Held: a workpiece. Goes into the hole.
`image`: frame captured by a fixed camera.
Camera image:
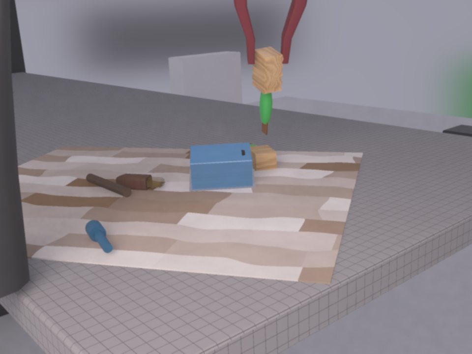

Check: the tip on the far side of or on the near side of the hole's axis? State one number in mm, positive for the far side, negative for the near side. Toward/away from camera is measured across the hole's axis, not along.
+26.9
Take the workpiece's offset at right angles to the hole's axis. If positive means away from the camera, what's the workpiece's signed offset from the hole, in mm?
+26.9 mm
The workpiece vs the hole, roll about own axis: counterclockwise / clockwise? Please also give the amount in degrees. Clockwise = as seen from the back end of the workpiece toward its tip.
Unclear from this view: probably between 4 degrees counterclockwise and 48 degrees counterclockwise. A closer look or another angle would help.
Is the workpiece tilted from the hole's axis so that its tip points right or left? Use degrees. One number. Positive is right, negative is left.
-2
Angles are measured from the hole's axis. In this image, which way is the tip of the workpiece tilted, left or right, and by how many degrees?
Left, 2 degrees
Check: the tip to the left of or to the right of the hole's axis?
right
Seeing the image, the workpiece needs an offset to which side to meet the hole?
The left
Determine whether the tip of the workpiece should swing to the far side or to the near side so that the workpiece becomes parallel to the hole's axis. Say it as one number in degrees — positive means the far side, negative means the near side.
0
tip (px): (264, 132)
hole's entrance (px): (243, 152)
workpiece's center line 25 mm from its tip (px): (265, 111)
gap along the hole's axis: 7.1 mm
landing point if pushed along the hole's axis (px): (264, 138)
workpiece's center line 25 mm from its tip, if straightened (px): (264, 111)
